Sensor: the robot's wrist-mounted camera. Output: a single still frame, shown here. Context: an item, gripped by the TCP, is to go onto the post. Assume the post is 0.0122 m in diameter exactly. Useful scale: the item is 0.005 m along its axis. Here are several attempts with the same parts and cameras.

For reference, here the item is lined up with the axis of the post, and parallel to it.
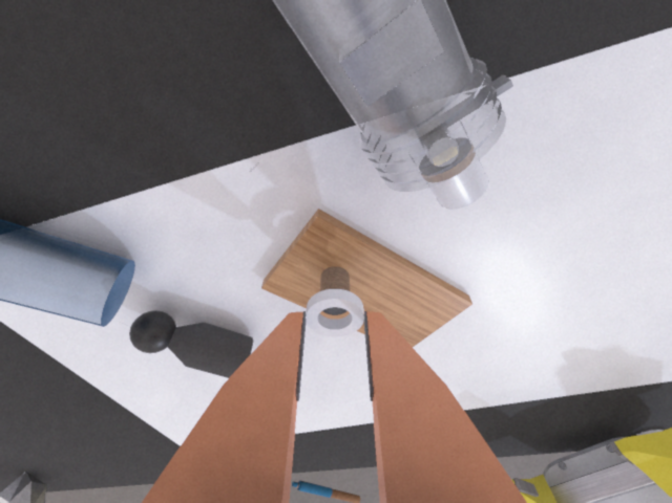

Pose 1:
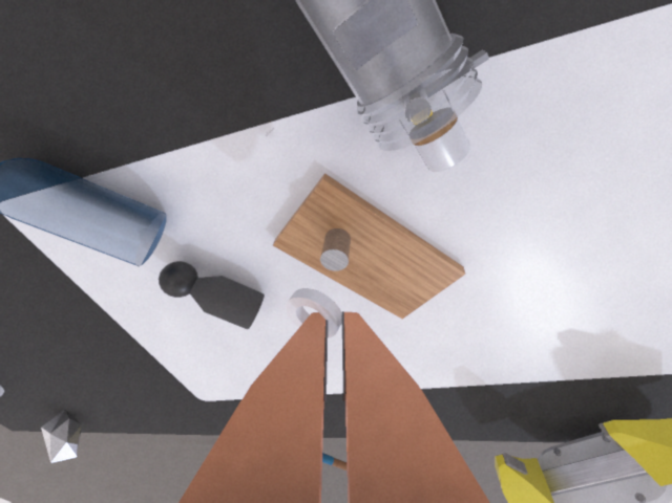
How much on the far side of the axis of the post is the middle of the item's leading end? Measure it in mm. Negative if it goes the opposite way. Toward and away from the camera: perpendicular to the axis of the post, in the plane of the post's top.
3
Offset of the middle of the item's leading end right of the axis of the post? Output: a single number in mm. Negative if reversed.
-3
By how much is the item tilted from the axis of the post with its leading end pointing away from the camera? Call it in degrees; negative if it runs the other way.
-4.4
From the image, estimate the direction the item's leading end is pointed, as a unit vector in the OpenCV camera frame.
[0.41, -0.60, 0.68]

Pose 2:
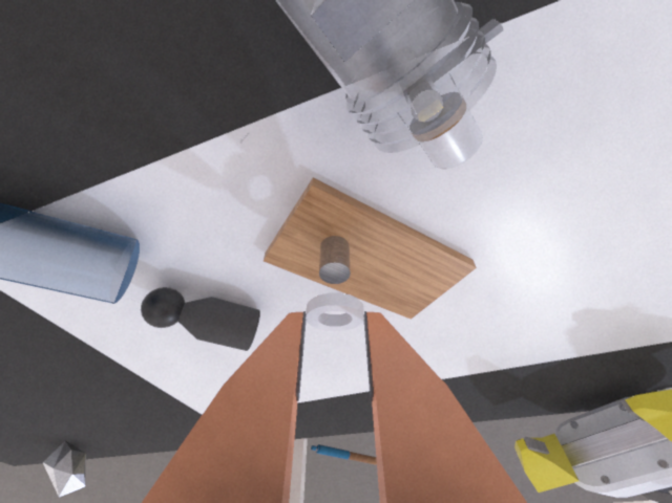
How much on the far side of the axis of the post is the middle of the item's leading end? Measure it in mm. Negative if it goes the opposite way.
7
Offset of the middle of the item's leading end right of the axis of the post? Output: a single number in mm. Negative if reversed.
0
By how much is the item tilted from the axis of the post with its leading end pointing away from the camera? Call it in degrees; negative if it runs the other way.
-9.4
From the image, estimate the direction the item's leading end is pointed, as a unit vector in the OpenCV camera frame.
[0.01, -0.80, 0.61]

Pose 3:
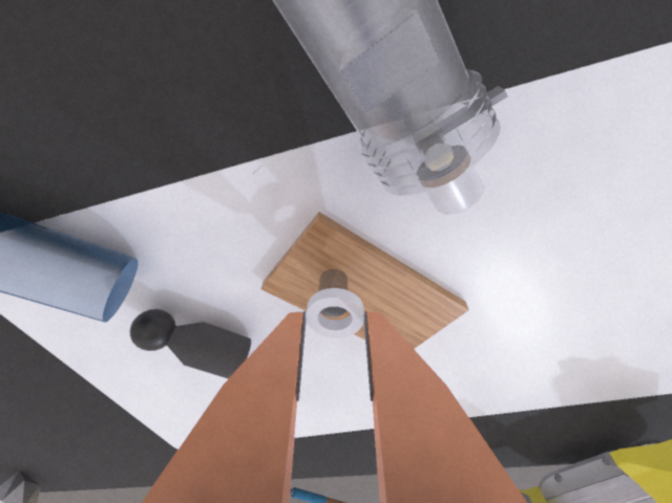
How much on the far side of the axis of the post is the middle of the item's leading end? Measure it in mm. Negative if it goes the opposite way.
-2
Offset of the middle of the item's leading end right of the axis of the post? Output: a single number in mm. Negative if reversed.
1
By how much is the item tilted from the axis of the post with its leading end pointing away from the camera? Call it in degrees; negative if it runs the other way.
1.7
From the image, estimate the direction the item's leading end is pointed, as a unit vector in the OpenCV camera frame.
[0.04, -0.59, 0.81]
